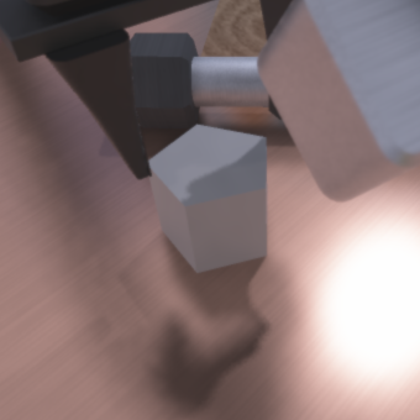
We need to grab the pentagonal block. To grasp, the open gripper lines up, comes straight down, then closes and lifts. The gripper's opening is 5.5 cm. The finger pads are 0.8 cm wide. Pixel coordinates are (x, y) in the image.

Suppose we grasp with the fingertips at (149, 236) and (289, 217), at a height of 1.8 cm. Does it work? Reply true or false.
true
